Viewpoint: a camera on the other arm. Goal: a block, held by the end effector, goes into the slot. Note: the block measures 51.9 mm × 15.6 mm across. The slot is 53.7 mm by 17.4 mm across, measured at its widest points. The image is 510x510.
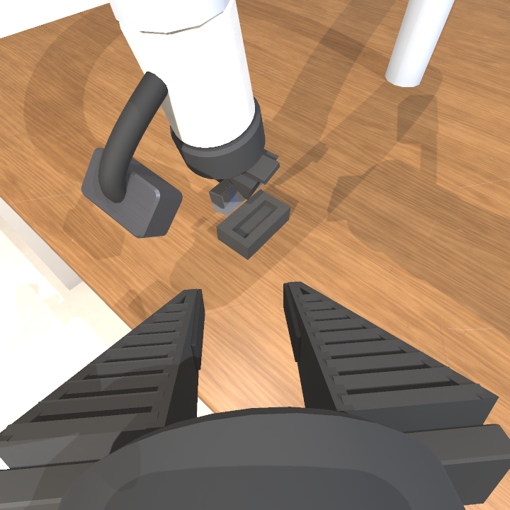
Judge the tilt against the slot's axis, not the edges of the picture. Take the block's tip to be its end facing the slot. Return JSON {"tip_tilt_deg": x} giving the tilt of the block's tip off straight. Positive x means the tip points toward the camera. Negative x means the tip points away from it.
{"tip_tilt_deg": 8}
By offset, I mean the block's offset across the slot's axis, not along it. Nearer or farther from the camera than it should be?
nearer
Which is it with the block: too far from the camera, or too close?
Too close to the camera, 3.0 mm.
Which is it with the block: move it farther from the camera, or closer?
Move it farther from the camera, 3.0 mm.
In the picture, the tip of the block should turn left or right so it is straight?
left
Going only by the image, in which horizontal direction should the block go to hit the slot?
Rightward
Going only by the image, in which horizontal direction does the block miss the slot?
Leftward
